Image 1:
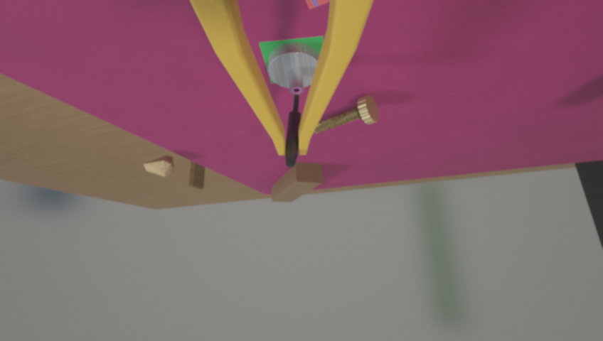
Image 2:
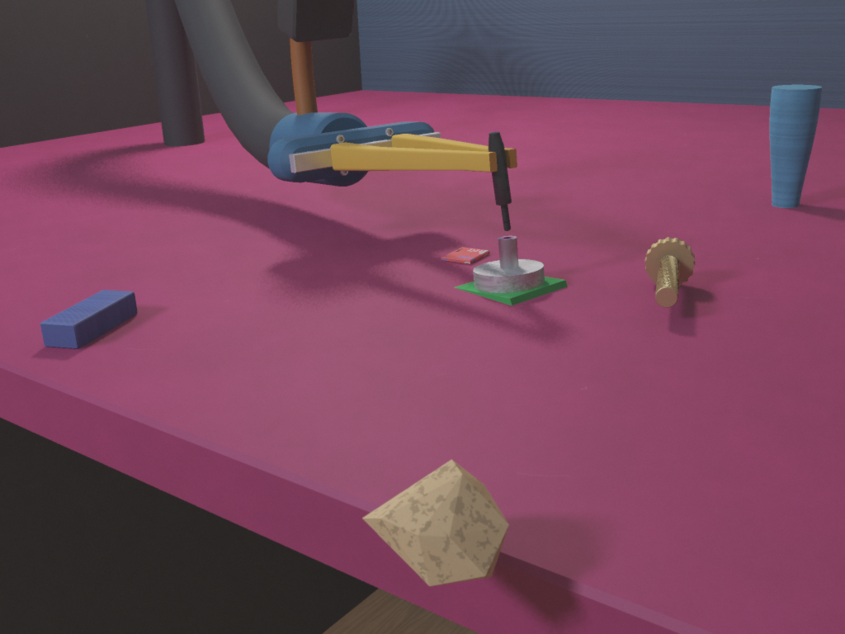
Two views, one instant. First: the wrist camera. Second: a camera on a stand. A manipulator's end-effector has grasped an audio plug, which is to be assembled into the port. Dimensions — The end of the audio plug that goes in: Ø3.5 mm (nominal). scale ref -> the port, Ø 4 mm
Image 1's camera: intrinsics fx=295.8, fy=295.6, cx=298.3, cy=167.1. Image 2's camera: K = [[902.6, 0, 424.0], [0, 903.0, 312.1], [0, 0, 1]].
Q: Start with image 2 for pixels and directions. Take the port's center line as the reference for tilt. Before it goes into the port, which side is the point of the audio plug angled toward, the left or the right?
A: It's angled toward the right.
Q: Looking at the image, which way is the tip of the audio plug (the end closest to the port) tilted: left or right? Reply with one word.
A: right
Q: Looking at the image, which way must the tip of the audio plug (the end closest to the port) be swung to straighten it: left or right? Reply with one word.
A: left
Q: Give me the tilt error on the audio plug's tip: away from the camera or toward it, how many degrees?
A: Away from the camera, 4°
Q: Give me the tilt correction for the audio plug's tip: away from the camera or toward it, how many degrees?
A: Toward the camera, 4°
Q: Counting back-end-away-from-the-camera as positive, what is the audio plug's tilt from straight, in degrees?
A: -4 degrees
